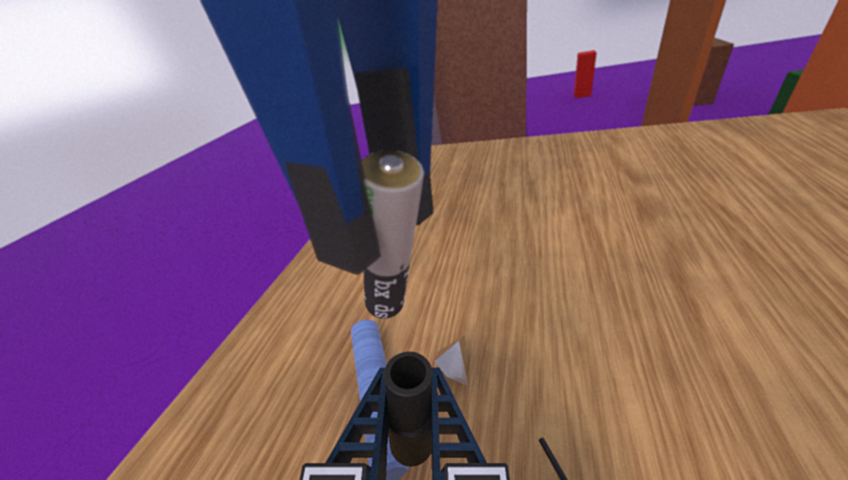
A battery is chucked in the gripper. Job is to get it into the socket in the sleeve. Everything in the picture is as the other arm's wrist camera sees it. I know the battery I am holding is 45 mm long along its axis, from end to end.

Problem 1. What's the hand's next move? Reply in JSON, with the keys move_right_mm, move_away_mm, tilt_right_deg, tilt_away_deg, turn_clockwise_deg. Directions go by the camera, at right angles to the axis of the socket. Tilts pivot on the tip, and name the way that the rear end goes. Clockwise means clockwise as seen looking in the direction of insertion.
{"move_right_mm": 5.2, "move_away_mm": -3.5, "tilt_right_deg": -5, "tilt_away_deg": 16, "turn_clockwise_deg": 0}
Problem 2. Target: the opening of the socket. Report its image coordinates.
(408, 371)
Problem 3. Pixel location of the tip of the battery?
(384, 301)
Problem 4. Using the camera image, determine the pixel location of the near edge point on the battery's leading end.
(385, 318)
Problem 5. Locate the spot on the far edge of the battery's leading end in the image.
(384, 285)
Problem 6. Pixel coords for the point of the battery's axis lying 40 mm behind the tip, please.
(390, 187)
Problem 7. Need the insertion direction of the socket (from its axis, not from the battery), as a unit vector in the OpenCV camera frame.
[0.00, 0.82, 0.58]
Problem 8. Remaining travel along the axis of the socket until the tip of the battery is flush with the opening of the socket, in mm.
29 mm
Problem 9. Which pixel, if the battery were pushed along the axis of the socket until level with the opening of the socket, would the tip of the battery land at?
(391, 364)
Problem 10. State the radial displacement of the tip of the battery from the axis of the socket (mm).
6 mm
